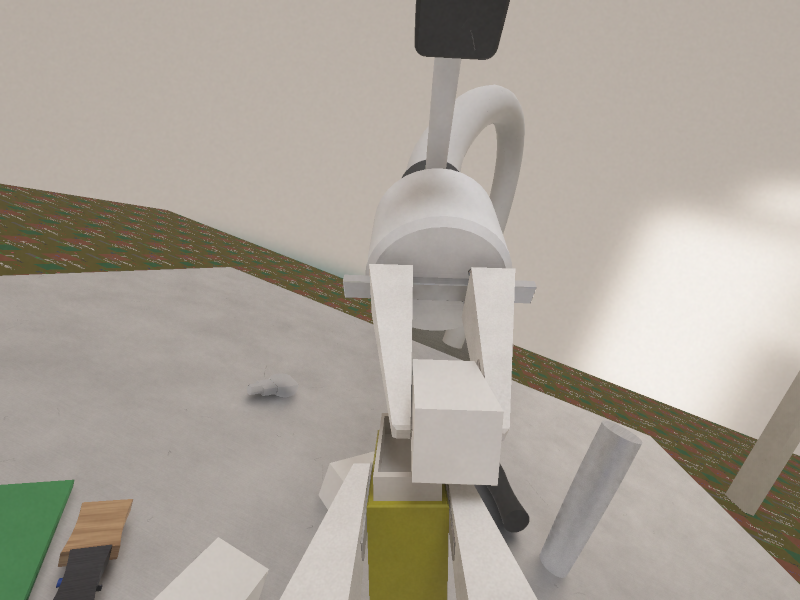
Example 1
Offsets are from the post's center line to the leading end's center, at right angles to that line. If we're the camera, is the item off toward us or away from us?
toward us

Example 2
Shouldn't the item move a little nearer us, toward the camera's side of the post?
No

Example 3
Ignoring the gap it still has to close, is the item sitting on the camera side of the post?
Yes

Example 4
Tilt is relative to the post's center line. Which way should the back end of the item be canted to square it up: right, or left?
It should be canted left.

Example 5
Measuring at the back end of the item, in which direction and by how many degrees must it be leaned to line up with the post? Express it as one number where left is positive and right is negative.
+2.2°

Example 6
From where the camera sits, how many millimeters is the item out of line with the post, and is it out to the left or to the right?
15 mm, to the right

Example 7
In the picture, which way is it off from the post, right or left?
right

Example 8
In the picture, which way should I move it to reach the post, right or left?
left

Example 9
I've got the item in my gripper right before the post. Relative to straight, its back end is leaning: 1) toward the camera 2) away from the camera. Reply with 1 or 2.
2

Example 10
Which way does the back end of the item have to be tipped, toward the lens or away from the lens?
Toward the lens

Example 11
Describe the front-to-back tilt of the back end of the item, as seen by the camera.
Leaning away from the camera
